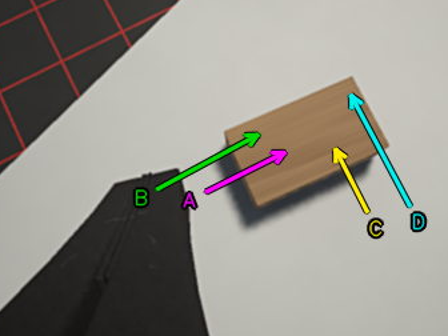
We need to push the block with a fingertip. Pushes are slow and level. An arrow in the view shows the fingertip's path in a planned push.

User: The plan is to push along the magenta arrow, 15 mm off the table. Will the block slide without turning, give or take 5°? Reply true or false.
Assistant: true
